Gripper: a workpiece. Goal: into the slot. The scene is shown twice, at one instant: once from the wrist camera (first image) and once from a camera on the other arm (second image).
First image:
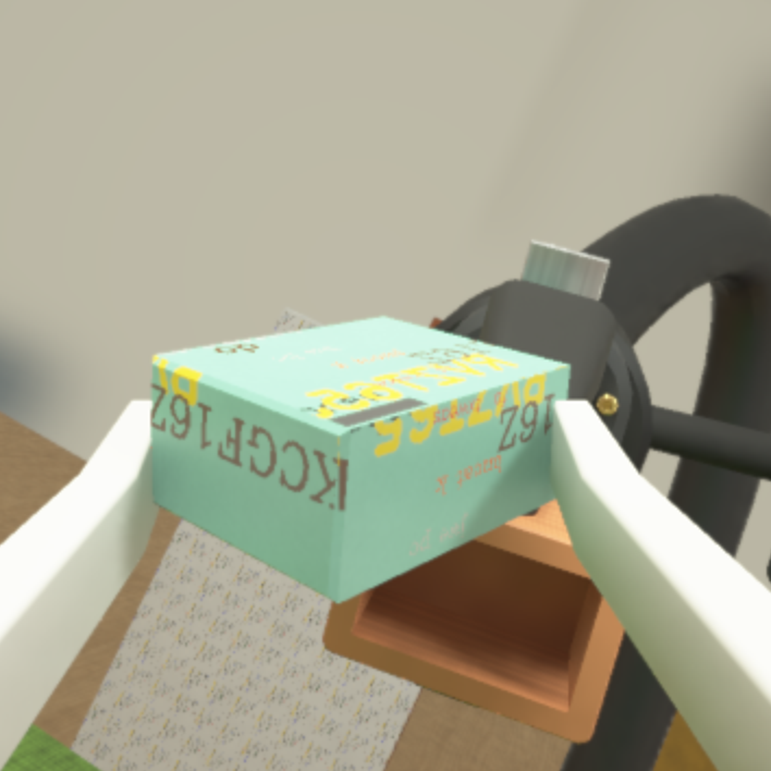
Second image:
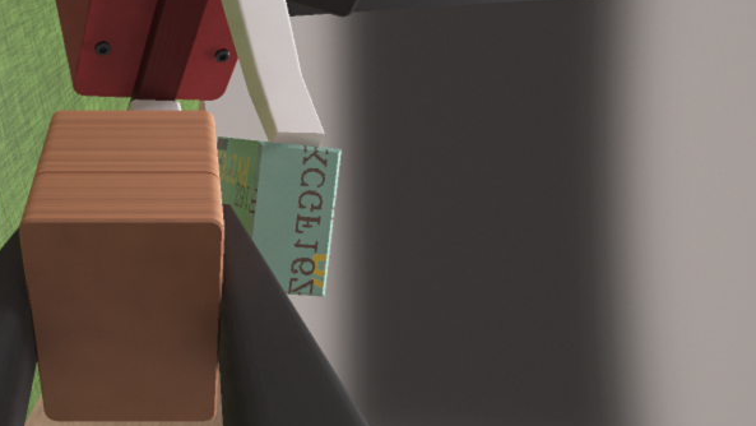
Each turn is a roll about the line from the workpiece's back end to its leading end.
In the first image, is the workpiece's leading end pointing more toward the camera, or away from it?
away

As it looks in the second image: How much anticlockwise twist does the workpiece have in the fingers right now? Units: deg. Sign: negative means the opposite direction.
6
